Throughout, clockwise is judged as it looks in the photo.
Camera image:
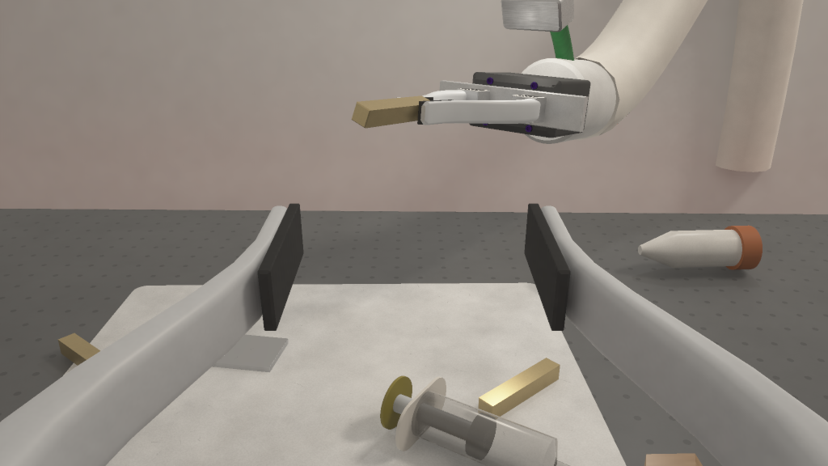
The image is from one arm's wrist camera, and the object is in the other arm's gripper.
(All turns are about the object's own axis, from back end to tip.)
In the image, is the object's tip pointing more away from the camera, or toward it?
Toward

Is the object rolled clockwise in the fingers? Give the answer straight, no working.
Yes
